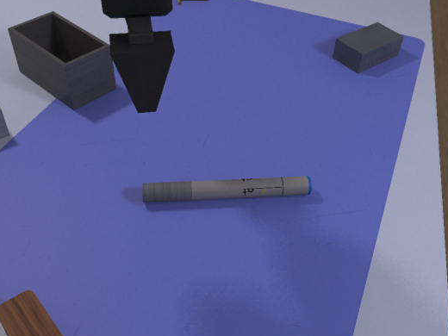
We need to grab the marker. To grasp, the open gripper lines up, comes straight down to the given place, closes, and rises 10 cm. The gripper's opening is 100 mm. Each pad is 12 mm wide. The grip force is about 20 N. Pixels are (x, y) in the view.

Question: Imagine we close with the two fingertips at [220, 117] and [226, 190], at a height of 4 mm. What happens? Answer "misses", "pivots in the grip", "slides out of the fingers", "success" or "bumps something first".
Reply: bumps something first
